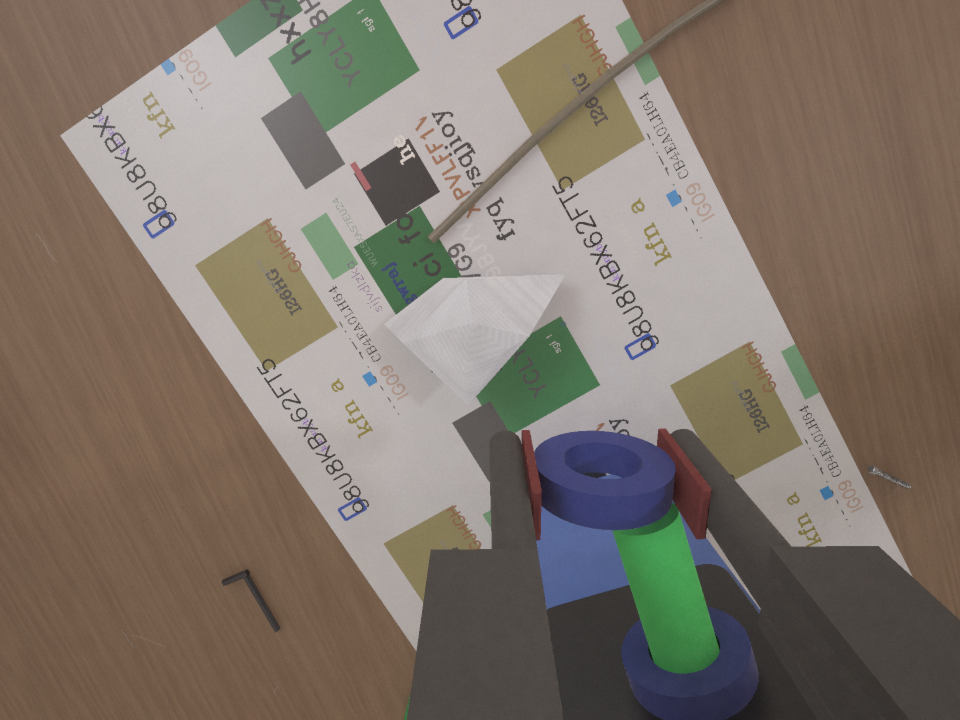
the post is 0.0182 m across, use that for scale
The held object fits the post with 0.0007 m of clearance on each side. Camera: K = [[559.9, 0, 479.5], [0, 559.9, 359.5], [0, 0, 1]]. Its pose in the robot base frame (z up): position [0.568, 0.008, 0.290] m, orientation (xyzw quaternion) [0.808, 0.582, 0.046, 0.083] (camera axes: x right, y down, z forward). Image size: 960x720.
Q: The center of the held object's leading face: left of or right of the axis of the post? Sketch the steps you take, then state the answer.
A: Leading end at (600, 490), post at (643, 516)
Gap along the axis ≈ 12.7 mm
Pushed straight on, it lands at (614, 534)
Its miss has a component of 33.6 px left
Scale that way ≈ 3.85 px/mm
Offset = 33.6 / 3.85 = 8.7 mm
So: left
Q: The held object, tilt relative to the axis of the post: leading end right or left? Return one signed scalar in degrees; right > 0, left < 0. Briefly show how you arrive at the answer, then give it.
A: Leading end at (600, 490)
10 mm back along its center line: (602, 455)
If it were straight, that would be at (589, 455)
The difference has a component of 12.7 px right
At about 4.0 px/mm, that's 12.7 / 4.0 = 3.2 mm
Its tail end leans asin(3.2 / 10) = 19° that way, so its leading end points left
So: -19
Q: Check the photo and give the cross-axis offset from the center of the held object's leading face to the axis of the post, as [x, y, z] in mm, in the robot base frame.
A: [0.0, 9.1, -4.5]
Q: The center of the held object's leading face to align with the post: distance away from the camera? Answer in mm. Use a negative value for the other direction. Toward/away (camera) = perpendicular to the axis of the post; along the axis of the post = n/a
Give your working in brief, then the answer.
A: Leading end at (600, 490), post at (643, 516)
Gap along the axis ≈ 12.7 mm
Pushed straight on, it lands at (614, 534)
Its miss has a component of 10.5 px toward the camera
Scale that way ≈ 1.98 px/mm
Offset = 10.5 / 1.98 = 5.3 mm
So: 5.3
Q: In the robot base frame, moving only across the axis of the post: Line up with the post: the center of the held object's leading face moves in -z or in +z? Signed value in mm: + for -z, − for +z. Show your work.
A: Move right ≈ 8.7 mm, along [0.00, 1.00, 0.09]
Move away from the camera ≈ 5.3 mm, along [0.00, 0.09, -1.00]
z: 8.7 × 0.09 + 5.3 × -1.0 = -4.5 mm
So: 4.5
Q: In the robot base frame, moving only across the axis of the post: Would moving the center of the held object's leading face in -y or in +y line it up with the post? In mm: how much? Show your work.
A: Move right ≈ 8.7 mm, along [0.00, 1.00, 0.09]
Move away from the camera ≈ 5.3 mm, along [0.00, 0.09, -1.00]
y: 8.7 × 1.0 + 5.3 × 0.09 = 9.2 mm
So: +y, 9.2 mm
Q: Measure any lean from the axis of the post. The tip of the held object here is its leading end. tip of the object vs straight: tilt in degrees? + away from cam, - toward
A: +5°
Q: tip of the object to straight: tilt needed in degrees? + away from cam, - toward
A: -5°
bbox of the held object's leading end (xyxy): [532, 459, 671, 530]
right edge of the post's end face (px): (677, 507)
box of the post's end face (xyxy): [610, 498, 678, 535]
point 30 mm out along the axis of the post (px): (612, 413)
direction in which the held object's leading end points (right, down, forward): [0.01, 0.95, 0.30]
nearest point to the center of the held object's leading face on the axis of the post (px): (630, 473)
